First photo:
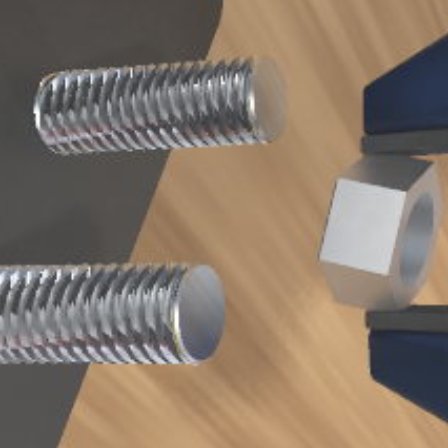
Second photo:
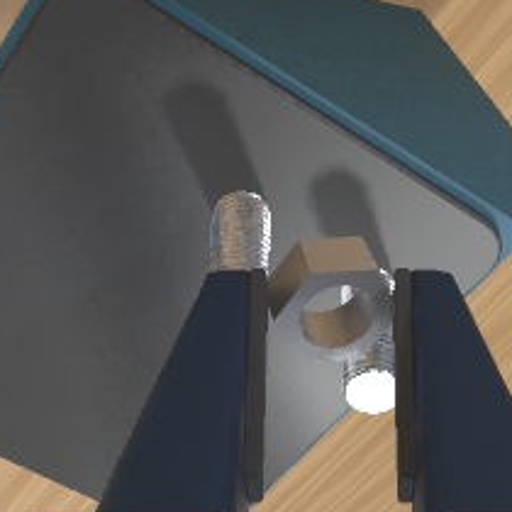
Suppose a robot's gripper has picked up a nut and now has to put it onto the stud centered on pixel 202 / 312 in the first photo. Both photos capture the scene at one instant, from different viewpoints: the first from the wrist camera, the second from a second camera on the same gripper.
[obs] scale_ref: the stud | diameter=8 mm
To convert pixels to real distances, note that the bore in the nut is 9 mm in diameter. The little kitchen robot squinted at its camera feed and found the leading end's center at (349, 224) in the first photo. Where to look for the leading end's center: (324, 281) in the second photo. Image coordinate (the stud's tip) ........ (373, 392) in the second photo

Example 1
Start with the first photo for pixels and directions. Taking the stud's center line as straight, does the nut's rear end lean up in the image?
no
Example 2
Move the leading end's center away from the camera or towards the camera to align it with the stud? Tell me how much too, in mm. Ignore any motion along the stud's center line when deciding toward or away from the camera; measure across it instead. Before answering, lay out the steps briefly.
The first photo: leading end at (349, 224), stud at (202, 312)
The second photo: leading end at (324, 281), stud at (373, 392)
Let g be the gap along the axis, d the offset away from the first photo's camera, and s the offset downward in the first photo
s ≈ -7.2 mm
In the first photo it looks 13.4 mm out along the axis: 0.88 g + 0.48 d + 0.02 s = 13.4
In the second photo it looks -13.2 mm out along the axis: 0.68 g - 0.73 d + 0.06 s = -13.2
Solving: g = 3.9 mm, d = 21.1 mm
=> towards, 21.1 mm
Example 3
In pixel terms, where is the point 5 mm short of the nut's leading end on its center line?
(399, 235)
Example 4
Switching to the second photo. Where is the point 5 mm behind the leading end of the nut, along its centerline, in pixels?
(333, 307)
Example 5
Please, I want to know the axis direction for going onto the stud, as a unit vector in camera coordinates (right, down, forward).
[0.00, -0.65, 0.76]
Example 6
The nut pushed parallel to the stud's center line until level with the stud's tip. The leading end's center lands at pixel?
(324, 261)
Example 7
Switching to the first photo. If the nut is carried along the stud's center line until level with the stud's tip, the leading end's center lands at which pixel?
(312, 225)
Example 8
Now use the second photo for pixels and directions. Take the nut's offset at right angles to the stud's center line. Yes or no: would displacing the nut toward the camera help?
No
